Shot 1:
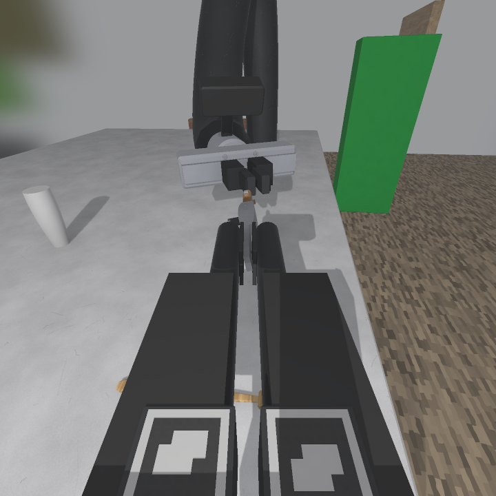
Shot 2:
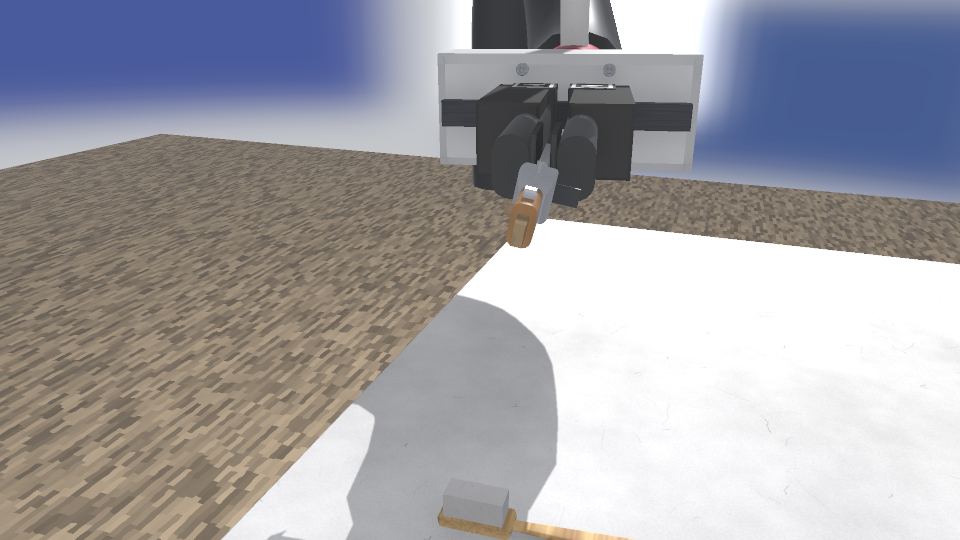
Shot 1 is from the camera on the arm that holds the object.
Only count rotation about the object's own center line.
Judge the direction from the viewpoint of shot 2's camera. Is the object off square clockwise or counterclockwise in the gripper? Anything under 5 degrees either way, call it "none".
clockwise

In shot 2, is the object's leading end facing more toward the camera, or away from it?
toward
